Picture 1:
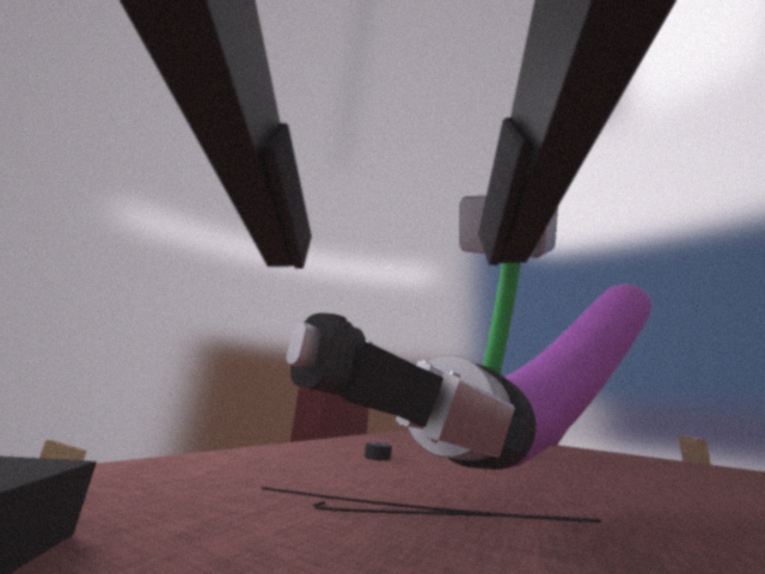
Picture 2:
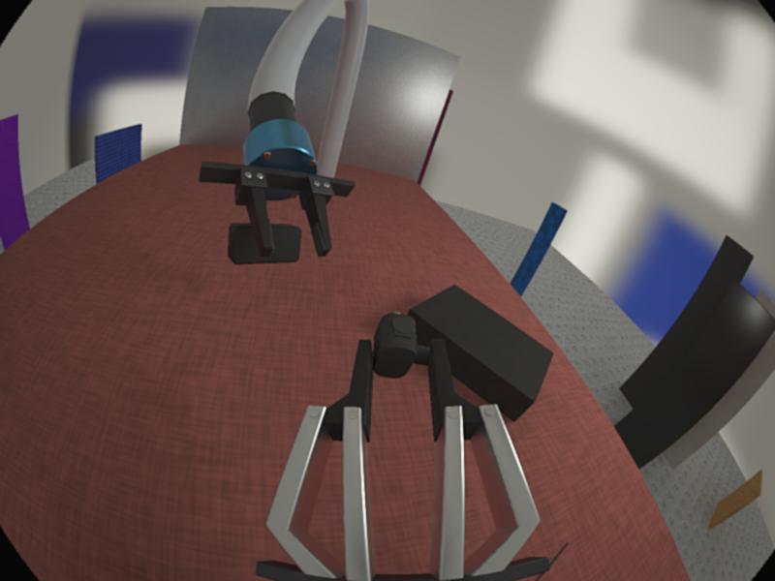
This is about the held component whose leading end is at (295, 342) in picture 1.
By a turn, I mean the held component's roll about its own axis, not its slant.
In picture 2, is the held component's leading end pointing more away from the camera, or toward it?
away

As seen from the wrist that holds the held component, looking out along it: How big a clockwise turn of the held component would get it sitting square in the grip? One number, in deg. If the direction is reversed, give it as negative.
-17

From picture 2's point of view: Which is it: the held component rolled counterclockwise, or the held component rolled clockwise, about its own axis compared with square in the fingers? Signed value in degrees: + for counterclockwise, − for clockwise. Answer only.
-17
